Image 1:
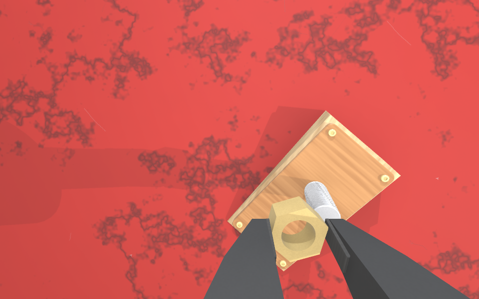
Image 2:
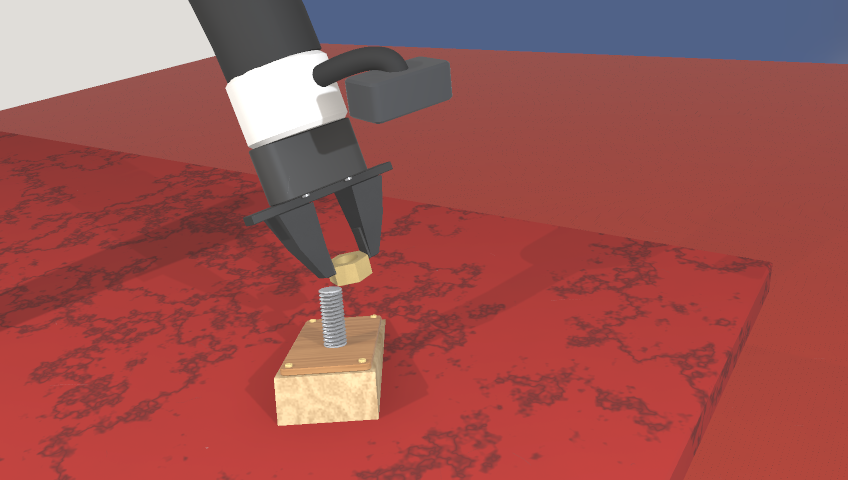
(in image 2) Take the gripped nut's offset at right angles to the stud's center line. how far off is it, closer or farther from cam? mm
farther, 10.4 mm

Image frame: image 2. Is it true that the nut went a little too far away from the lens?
Yes

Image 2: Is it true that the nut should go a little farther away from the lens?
No

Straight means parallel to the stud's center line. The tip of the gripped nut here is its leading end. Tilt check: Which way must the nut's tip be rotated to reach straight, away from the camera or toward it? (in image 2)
The tip must be rotated 6° toward the camera.

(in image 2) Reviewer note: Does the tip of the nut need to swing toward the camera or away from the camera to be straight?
The tip needs to swing 6° toward the camera.

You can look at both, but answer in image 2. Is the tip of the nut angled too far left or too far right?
Too far right

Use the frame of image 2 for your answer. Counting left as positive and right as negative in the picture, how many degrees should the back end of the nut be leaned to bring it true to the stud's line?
-10°

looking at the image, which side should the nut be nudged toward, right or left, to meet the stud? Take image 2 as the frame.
left

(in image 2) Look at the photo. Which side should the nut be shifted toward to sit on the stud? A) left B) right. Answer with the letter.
A

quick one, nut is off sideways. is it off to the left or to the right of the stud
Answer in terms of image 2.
to the right
